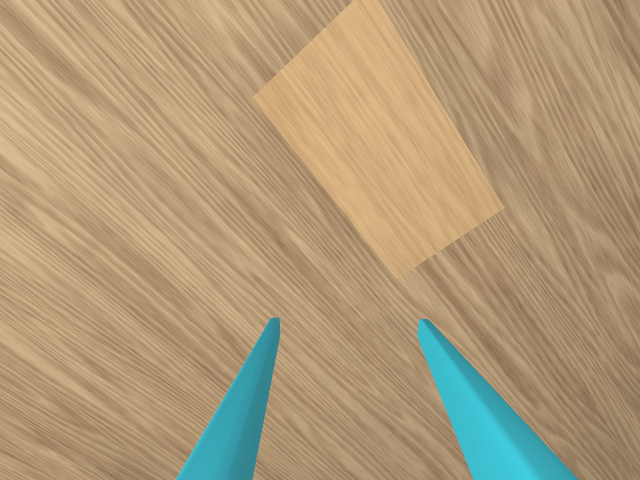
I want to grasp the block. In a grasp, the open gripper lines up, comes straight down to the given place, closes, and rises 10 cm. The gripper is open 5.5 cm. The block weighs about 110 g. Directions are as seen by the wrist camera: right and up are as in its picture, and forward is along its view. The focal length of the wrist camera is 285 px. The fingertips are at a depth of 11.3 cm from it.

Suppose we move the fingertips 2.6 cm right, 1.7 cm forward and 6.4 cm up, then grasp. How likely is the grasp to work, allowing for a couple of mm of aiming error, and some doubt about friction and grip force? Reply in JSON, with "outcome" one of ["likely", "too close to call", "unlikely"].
{"outcome": "unlikely"}
